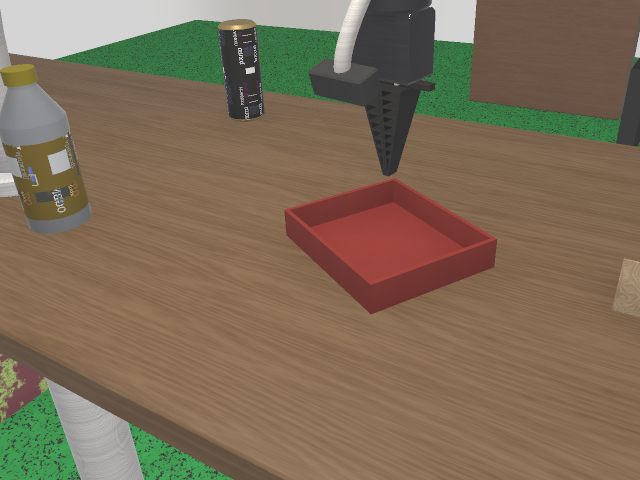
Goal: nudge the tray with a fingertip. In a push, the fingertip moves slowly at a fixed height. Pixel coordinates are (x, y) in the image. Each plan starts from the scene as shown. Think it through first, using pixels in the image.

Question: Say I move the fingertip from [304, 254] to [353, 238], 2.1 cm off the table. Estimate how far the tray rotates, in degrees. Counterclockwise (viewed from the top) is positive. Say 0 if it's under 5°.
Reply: Center of mass: [384, 242]
Looking along the push, its line passes 0.3 cm left of the center of mass.
That leaves almost no lever to turn it.
Answer: 0

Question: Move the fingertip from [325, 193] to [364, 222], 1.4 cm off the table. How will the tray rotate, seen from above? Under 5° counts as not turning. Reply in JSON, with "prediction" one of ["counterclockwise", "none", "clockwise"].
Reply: Center of mass: [384, 242]
The line of the push goes through the center of mass.
That leaves almost no lever to turn it.
Answer: {"prediction": "none"}

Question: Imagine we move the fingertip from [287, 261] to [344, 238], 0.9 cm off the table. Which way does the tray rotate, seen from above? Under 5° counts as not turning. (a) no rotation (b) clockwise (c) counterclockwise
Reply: Center of mass: [384, 242]
Looking along the push, its line passes 2.9 cm left of the center of mass.
Pushing on the left turns it clockwise.
Answer: b

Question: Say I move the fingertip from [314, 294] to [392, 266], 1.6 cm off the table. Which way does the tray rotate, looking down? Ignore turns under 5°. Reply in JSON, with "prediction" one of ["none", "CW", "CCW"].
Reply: Center of mass: [384, 242]
Looking along the push, its line passes 4.7 cm right of the center of mass.
Pushing on the right turns it counterclockwise.
Answer: {"prediction": "CCW"}
